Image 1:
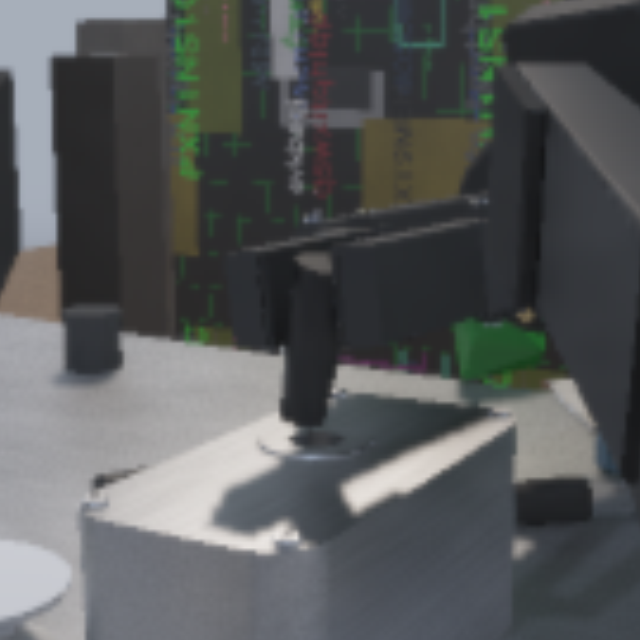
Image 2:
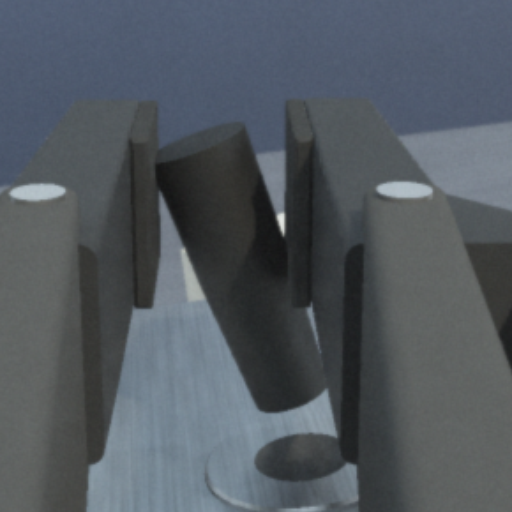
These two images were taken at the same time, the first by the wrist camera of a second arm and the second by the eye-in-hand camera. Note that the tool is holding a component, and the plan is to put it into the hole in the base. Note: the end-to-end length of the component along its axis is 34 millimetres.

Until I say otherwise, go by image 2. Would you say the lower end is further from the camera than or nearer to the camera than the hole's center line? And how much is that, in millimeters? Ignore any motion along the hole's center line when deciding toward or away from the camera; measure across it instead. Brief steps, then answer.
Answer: Image 2: lower end at (291, 392), hole at (302, 456)
Image 1: lower end at (302, 417), hole at (316, 439)
Let g be the gap along the axis, d the offset away from image 2's camera, and s the offset to the right in image 2
s ≈ -0.3 mm
In image 2 it looks 7.8 mm out along the axis: 0.88 g + 0.48 d = 7.8
In image 1 it looks 4.5 mm out along the axis: 0.96 g - 0.23 d + 0.16 s = 4.5
Solving: g = 6.0 mm, d = 5.3 mm
So: 5.3 mm further
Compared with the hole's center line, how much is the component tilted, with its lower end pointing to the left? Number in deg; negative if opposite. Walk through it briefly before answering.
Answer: Lower end at (291, 392)
30 mm back along its center line: (207, 172)
If it were straight, that would be at (262, 161)
The difference has a component of 56.4 px to the left
At about 8.47 px/mm, that's 56.4 / 8.47 = 6.7 mm
Its upper end leans asin(6.7 / 30) = 13° that way, so its lower end points to the right
So: -13
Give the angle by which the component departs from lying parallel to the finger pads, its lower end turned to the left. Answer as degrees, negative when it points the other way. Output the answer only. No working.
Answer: -20
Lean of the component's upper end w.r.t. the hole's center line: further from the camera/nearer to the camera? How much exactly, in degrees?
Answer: 2° further
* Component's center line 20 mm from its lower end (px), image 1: (316, 328)
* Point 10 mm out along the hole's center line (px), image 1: (315, 393)
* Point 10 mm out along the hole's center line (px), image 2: (293, 381)
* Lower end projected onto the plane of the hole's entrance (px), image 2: (297, 436)
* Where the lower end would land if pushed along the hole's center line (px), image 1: (302, 445)
